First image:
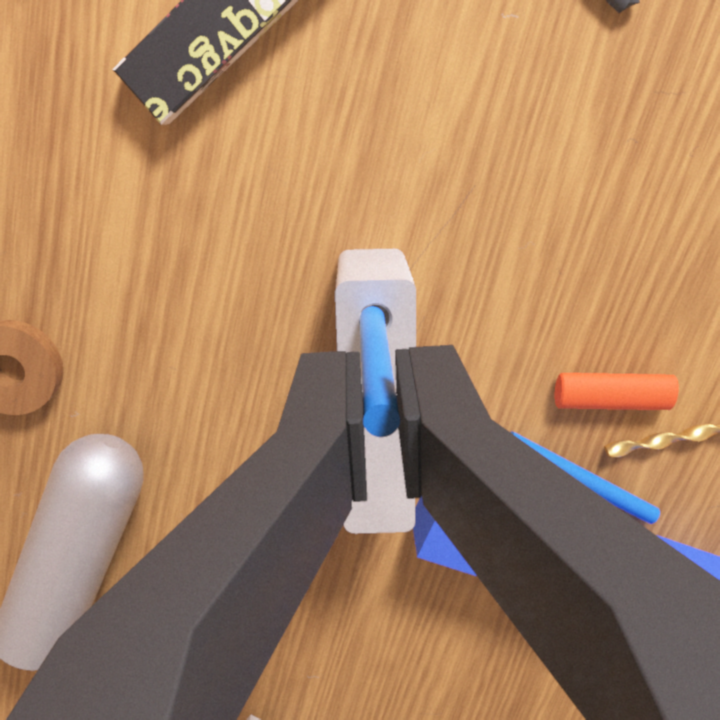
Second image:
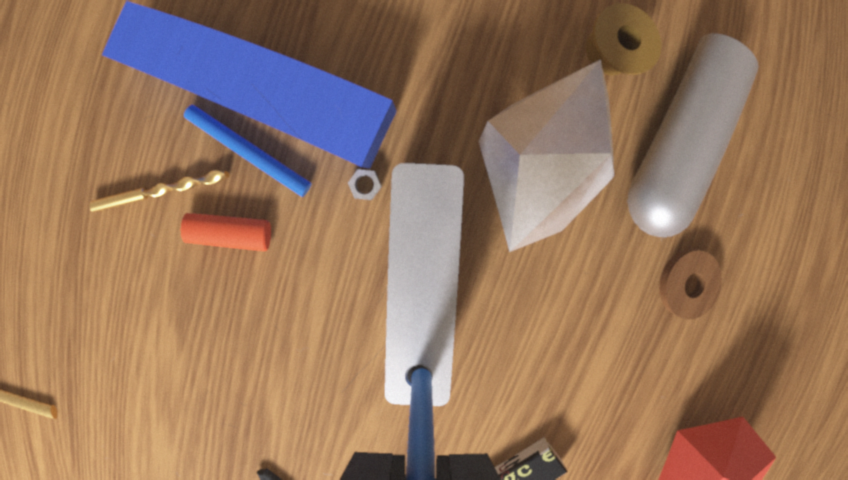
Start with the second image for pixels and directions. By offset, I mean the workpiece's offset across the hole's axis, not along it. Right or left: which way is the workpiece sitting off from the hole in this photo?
right
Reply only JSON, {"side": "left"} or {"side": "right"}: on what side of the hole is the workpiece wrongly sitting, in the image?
{"side": "right"}
